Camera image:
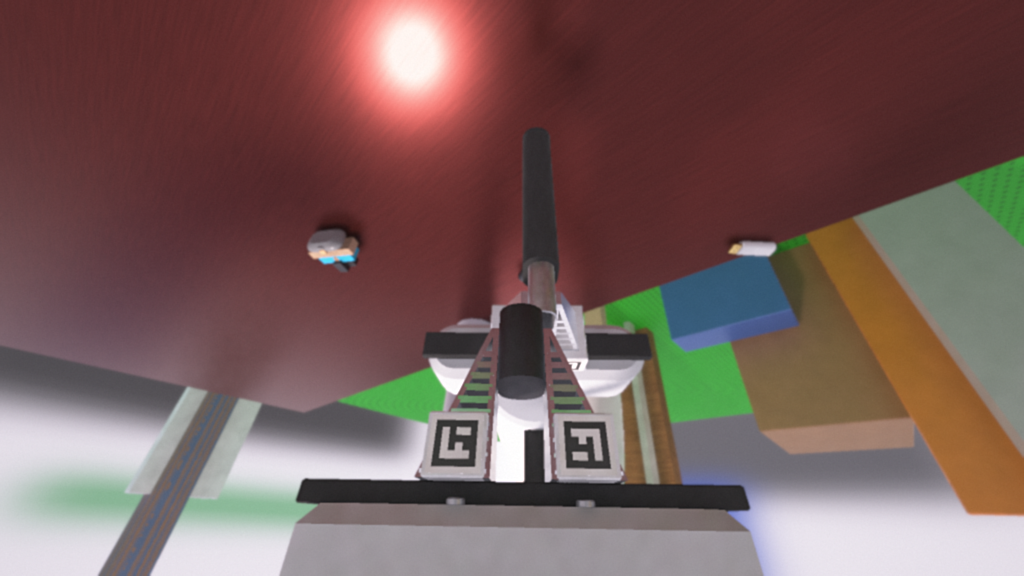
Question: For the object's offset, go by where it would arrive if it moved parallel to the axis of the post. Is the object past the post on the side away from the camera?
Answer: No

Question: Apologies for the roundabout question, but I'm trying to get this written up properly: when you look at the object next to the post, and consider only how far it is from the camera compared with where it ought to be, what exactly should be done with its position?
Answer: Move it farther from the camera

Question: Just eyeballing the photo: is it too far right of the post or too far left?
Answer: It's too far left.

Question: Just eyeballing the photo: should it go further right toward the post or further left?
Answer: It should go further right.

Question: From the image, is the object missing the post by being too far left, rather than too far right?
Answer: Yes
